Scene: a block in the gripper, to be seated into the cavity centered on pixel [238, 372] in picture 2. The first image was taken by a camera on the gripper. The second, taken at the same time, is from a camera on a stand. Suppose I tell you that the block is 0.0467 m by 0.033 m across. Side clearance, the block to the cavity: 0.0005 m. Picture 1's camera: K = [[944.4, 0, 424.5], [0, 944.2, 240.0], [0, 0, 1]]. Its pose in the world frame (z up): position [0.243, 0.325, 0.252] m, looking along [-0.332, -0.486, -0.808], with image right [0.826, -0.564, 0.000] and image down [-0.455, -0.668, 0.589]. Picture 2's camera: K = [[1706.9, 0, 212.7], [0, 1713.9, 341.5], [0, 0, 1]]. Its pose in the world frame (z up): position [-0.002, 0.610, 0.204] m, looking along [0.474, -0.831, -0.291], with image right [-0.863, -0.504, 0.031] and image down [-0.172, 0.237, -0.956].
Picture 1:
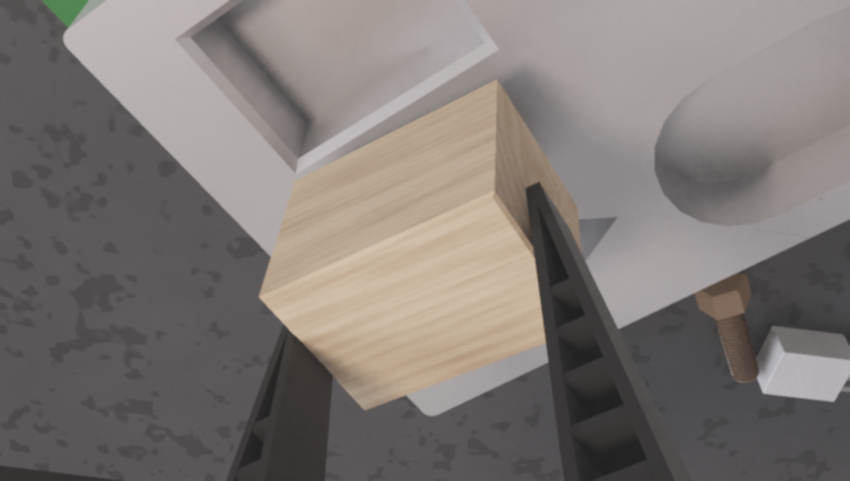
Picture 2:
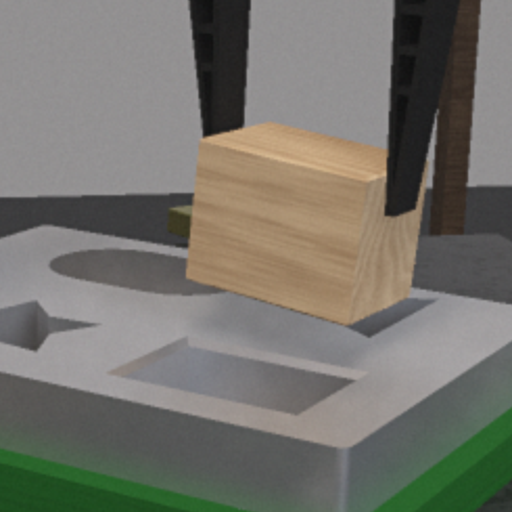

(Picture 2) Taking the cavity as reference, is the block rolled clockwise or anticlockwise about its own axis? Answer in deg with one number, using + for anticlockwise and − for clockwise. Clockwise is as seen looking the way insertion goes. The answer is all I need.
-3
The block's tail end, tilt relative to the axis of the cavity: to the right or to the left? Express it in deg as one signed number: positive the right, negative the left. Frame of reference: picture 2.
4
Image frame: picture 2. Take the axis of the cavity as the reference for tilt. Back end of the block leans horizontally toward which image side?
Right
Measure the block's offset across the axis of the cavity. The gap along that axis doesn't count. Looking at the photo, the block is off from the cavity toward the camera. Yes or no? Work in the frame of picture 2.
No
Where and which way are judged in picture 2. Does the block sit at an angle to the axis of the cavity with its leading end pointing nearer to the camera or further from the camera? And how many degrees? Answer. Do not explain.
Further, 2 deg
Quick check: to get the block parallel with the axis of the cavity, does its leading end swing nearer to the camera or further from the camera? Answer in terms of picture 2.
Nearer
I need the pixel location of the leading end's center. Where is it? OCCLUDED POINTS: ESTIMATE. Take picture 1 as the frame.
[435, 191]
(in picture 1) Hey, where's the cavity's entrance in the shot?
[337, 44]
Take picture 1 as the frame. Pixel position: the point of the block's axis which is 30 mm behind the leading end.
[425, 289]
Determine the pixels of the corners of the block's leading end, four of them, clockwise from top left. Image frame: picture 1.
[300, 179], [495, 82], [572, 203], [385, 283]
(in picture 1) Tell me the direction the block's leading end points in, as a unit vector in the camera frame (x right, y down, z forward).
[0.07, -0.62, 0.78]
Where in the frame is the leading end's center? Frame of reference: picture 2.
[297, 289]
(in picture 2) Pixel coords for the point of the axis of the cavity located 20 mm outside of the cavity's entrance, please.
[241, 291]
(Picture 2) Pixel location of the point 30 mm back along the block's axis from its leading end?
[312, 173]
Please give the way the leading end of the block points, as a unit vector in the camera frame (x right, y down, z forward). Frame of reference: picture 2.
[-0.10, 0.94, 0.33]
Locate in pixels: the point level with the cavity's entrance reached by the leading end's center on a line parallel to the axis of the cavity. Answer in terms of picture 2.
[295, 339]
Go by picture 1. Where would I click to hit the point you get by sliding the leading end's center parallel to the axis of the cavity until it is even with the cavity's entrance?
[435, 157]
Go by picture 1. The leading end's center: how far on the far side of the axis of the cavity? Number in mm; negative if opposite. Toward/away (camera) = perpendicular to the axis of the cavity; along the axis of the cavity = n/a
24.2
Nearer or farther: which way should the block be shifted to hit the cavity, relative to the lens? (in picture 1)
Nearer
